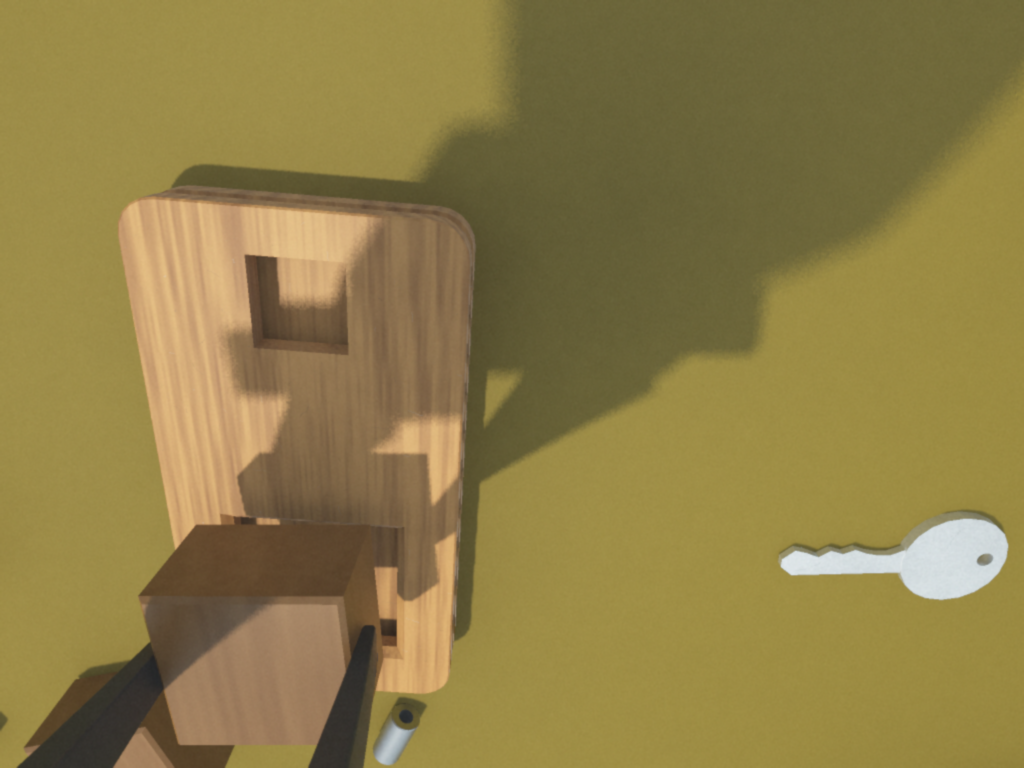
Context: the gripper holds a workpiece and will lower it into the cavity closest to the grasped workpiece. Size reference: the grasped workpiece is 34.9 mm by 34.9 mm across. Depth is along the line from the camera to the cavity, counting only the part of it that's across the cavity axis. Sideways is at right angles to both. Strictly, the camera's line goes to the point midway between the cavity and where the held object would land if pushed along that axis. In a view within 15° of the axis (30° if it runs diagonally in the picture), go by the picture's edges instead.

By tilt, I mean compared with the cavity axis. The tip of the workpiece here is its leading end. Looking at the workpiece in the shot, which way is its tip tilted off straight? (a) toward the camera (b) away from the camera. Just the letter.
b
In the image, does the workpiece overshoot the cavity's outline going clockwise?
No.
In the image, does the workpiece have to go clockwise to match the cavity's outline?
Yes.
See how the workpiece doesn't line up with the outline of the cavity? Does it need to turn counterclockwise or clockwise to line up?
clockwise
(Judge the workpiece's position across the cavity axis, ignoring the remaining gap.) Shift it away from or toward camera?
Away
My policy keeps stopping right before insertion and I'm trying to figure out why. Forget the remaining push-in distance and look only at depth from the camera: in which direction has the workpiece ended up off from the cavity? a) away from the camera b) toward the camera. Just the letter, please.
b
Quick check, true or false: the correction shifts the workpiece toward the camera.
False
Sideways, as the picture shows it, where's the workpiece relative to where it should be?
Too far left
